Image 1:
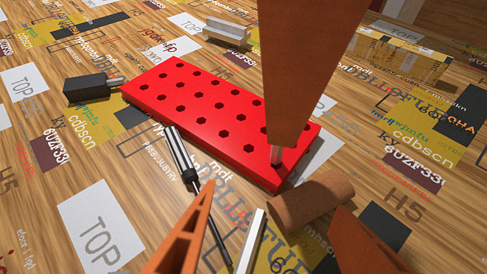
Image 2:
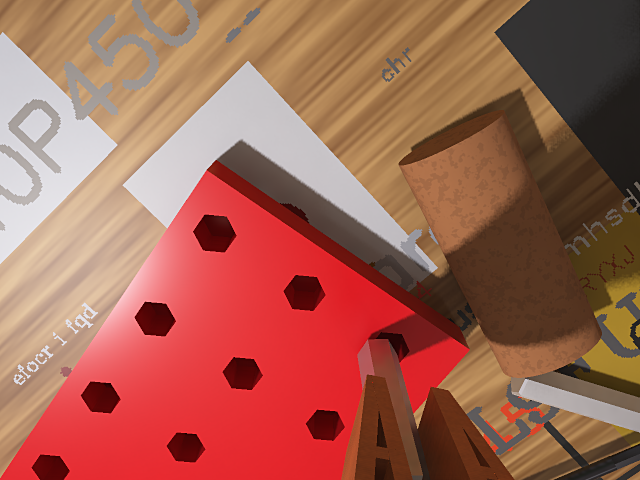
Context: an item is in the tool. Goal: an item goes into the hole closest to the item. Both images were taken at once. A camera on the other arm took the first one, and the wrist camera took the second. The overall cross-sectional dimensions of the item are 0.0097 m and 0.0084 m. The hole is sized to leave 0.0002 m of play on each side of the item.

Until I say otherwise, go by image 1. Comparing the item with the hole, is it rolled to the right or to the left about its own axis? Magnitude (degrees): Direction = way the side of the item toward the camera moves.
Right, 5°
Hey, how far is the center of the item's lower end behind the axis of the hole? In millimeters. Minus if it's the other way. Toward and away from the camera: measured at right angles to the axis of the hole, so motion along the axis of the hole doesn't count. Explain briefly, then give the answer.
Image 1: tip at [275, 160], hole at [276, 164]
Image 2: tip at [377, 353], hole at [389, 349]
Let g be the gap along the axis, d the offset away from image 1's camera, and s the offset to the right in image 1
s ≈ -1.2 mm
In image 1 it looks 3.0 mm out along the axis: 0.57 g + 0.82 d = 3.0
In image 2 it looks 0.4 mm out along the axis: 0.47 g - 0.38 d - 0.8 s = 0.4
Solving: g = 1.1 mm, d = 2.9 mm
Answer: 2.9
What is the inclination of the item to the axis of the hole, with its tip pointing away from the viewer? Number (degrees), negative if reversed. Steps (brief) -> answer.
Tip at [275, 160]
10 mm back along its center line: [276, 153]
If it were straight, that would be at [276, 152]
The difference has a component of 0.3 px toward the viewer
At about 1.03 px/mm, that's 0.3 / 1.03 = 0.3 mm
Its tail end leans asin(0.3 / 10) = 2° that way, so its tip points away from the viewer
Answer: 2
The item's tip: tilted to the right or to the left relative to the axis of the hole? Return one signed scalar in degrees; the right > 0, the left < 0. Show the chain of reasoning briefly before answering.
Tip at [275, 160]
10 mm back along its center line: [276, 153]
If it were straight, that would be at [276, 152]
The difference has a component of 0.2 px to the left
At about 1.32 px/mm, that's 0.2 / 1.32 = 0.2 mm
Its tail end leans asin(0.2 / 10) = 1° that way, so its tip points to the right
Answer: 1
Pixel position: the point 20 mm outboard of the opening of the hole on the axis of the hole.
[279, 148]
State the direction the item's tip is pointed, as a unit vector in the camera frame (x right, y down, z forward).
[0.01, 0.63, 0.78]
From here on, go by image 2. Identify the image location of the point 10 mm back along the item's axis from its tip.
[381, 375]
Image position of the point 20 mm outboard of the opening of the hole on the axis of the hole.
[398, 393]
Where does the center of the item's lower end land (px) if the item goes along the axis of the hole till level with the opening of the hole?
[376, 351]
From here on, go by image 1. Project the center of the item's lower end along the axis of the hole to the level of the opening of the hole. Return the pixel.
[275, 161]
